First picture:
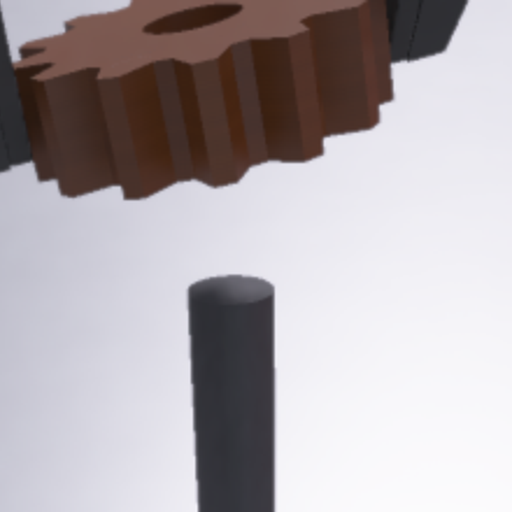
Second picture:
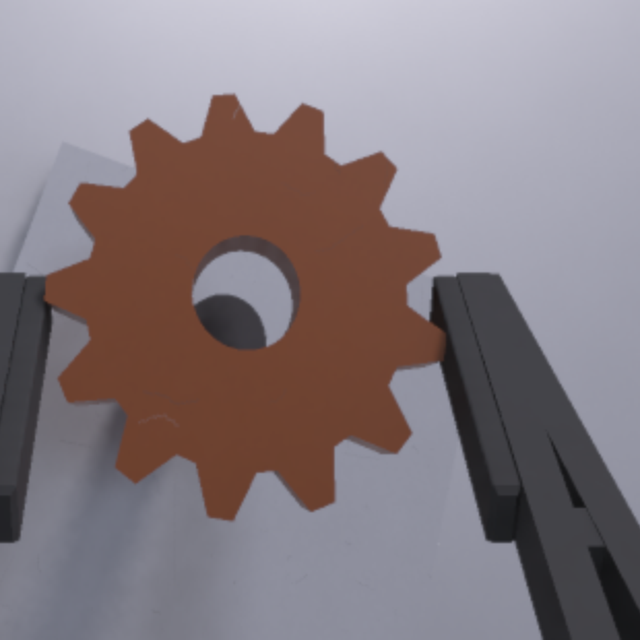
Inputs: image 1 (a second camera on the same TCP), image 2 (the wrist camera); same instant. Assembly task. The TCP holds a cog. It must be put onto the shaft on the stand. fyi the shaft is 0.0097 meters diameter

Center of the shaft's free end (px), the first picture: (230, 289)
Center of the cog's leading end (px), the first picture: (212, 133)
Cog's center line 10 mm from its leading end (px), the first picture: (193, 23)
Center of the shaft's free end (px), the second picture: (224, 339)
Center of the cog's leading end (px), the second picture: (242, 303)
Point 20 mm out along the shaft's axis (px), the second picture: (261, 326)
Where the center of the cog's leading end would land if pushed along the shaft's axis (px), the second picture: (215, 315)
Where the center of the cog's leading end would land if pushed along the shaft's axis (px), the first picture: (217, 283)
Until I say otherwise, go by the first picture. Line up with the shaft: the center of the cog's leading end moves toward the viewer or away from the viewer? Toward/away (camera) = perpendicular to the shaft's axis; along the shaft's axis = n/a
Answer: Toward
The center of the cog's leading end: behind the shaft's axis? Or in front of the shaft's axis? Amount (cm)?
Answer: Behind, 0.2 cm
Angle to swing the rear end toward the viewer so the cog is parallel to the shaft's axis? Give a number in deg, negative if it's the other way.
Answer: -1.2
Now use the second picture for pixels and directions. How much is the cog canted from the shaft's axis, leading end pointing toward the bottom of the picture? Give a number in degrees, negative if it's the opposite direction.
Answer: 0.7
